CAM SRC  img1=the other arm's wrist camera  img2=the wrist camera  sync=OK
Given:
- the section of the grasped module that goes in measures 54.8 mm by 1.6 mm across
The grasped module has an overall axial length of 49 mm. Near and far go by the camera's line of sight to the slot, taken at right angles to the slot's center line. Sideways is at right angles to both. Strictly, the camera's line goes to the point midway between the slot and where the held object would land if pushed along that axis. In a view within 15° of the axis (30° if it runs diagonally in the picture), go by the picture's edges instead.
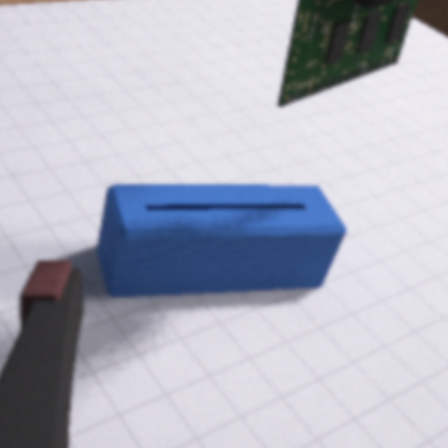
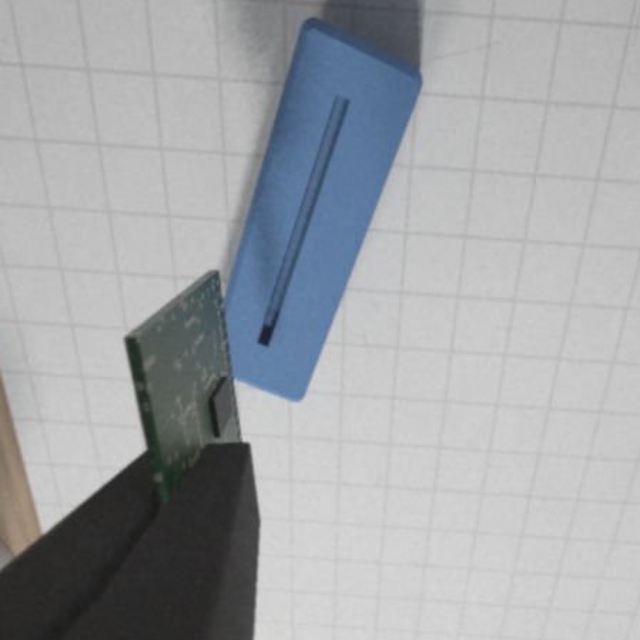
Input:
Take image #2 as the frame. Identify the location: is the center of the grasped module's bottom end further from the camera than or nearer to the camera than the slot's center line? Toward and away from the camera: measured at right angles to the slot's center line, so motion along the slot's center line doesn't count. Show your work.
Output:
Image #2: leading end at (235, 422), slot at (299, 233)
Image #1: leading end at (341, 83), slot at (228, 206)
Let g be the gap along the axis, d the offset away from image #2's camera, and s the offset to the right in image #2
s ≈ 6.7 mm
In image #2 it looks 34.4 mm out along the axis: 0.23 g + 0.97 d - 0.08 s = 34.4
In image #1 it looks 45.6 mm out along the axis: 0.81 g + 0.19 d + 0.56 s = 45.6
Solving: g = 45.8 mm, d = 25.2 mm
Answer: further

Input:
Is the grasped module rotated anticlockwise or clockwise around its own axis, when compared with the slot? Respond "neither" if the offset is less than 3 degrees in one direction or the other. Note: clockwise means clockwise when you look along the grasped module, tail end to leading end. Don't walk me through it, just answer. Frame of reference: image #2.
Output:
anticlockwise

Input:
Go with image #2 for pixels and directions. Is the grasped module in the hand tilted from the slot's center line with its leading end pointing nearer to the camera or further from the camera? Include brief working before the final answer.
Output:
Leading end at (235, 422)
10 mm back along its center line: (226, 442)
If it were straight, that would be at (223, 446)
The difference has a component of 5.3 px nearer to the camera
At about 4.89 px/mm, that's 5.3 / 4.89 = 1.1 mm
Its tail end leans asin(1.1 / 10) = 6° that way, so its leading end points further from the camera
Answer: further

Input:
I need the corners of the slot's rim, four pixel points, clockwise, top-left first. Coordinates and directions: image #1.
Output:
(144, 204), (303, 203), (306, 208), (146, 210)

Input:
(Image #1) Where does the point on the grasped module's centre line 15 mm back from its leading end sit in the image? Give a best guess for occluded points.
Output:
(353, 38)

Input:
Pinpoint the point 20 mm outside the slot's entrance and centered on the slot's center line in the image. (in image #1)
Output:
(243, 156)

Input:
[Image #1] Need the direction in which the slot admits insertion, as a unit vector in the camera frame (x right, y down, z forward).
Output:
[-0.18, 0.79, 0.58]

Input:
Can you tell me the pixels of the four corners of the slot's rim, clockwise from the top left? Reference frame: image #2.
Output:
(336, 93), (350, 100), (268, 347), (256, 343)

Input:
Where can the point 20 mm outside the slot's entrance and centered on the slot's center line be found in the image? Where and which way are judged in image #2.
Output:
(286, 253)

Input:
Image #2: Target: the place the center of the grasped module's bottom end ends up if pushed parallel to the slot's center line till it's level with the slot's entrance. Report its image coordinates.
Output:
(274, 341)

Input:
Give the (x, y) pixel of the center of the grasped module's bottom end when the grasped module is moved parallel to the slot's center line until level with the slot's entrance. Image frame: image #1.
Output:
(296, 201)

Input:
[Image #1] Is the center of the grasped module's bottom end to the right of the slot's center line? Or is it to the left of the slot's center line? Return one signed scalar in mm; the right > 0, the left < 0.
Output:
20.8

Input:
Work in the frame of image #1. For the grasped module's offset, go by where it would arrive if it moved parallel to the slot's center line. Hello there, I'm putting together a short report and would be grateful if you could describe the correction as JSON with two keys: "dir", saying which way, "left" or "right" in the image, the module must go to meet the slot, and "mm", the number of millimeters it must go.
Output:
{"dir": "left", "mm": 20.8}
